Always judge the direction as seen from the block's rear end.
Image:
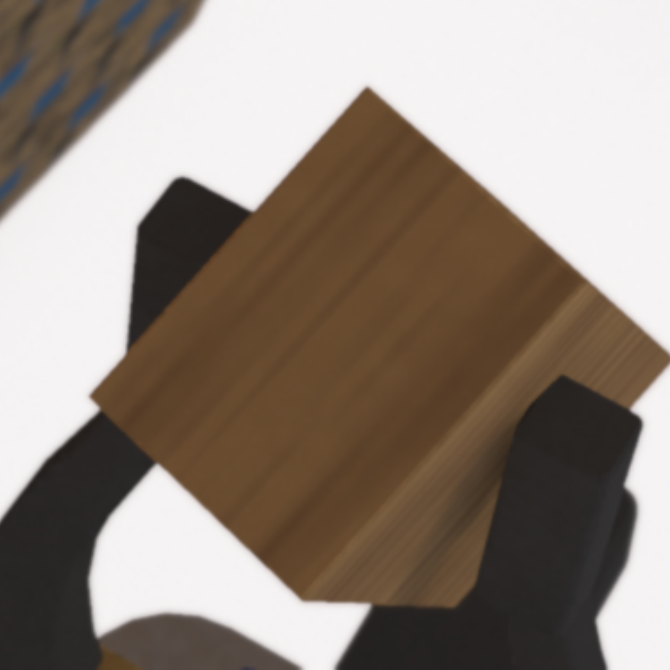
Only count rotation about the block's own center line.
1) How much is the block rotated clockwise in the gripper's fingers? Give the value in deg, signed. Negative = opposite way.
-14.4
